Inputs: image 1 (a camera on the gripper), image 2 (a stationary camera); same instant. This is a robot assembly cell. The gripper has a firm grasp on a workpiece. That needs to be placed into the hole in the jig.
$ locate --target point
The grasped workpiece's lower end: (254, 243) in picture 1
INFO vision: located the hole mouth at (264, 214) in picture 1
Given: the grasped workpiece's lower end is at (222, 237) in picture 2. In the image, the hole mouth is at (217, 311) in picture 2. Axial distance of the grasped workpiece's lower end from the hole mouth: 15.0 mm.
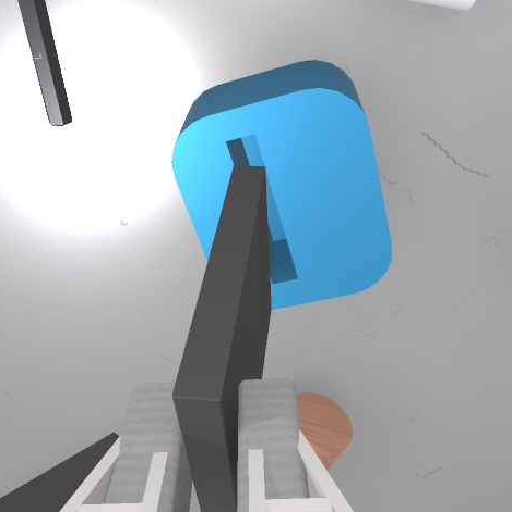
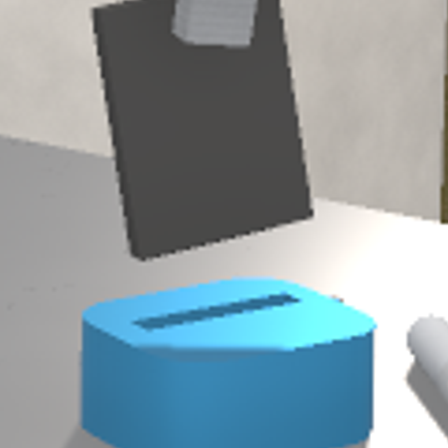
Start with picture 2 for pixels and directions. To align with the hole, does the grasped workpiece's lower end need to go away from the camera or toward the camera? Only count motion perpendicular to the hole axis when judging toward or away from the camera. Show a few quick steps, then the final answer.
Picture 2: leading end at (222, 237), hole at (217, 311)
Picture 1: leading end at (254, 243), hole at (264, 214)
Let g be the gap along the axis, d the offset away from picture 2's camera, and s the offset to the right in picture 2
s ≈ 0.6 mm
In picture 2 it looks 14.9 mm out along the axis: 0.95 g + 0.3 d = 14.9
In picture 1 it looks -1.8 mm across the axis (right is positive): -0.95 d + 0.31 s = -1.8
Solving: g = 15.0 mm, d = 2.1 mm
Answer: Toward

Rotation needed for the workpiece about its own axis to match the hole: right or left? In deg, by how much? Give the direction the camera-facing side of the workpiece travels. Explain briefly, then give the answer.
Across its leading end, its midline runs from (135, 259) to (308, 215)
Matched to the hole, that would run from (145, 262) to (297, 212)
So it's rolled about 14° left
Answer: Right, 14 degrees

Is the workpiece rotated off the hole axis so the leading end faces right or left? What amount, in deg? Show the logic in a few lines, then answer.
Leading end at (222, 237)
30 mm back along its center line: (199, 94)
If it were straight, that would be at (226, 93)
The difference has a component of 26.6 px left
At about 4.91 px/mm, that's 26.6 / 4.91 = 5.4 mm
Its back end leans asin(5.4 / 30) = 10° that way, so its leading end points right
Answer: Right, 10 degrees

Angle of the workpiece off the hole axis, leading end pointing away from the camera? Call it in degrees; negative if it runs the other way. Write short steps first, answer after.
If it were straight, the workpiece would be seen about 74° from end-on
It's seen about 76° from end-on
Its back end leans 76 - 74 = 2° away from the camera, so its leading end points toward the camera
Answer: -2

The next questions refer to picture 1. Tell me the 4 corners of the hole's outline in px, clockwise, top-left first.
(225, 141), (255, 133), (298, 278), (272, 284)

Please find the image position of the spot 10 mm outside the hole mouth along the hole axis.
(263, 236)

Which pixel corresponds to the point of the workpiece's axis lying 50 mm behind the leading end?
(213, 465)

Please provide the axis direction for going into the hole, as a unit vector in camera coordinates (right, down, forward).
[0.06, -0.54, 0.84]

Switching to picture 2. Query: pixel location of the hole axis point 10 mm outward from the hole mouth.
(219, 263)

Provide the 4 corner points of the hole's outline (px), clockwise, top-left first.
(129, 321), (284, 293), (303, 301), (148, 330)

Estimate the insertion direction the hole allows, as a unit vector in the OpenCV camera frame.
[-0.02, 0.99, 0.10]

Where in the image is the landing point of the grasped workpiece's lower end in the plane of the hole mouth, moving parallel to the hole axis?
(220, 308)

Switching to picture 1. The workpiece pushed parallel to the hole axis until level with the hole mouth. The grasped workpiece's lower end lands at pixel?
(257, 209)

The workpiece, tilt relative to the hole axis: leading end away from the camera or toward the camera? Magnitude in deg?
Toward, 10 degrees

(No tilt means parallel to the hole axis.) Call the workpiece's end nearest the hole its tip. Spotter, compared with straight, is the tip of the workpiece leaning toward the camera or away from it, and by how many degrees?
Toward the camera, 10°
